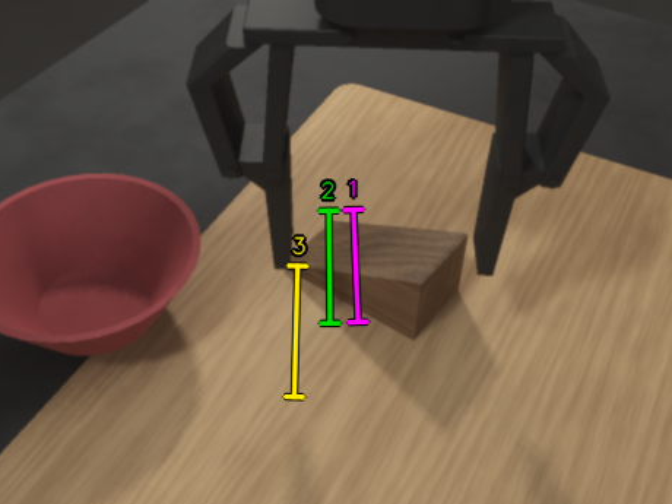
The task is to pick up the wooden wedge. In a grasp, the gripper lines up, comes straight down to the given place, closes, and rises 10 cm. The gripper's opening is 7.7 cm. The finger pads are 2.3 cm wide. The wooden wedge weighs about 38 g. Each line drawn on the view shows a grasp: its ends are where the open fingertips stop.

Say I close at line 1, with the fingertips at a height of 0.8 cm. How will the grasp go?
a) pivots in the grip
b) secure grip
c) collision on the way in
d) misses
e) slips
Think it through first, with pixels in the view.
Open fingertips: [353, 209] and [358, 322]
Way in: clear.
The fingers overlap it by 2.2 cm from their tips.
They meet a corner or a slope.
That's too steep for friction to hold.
Answer: e
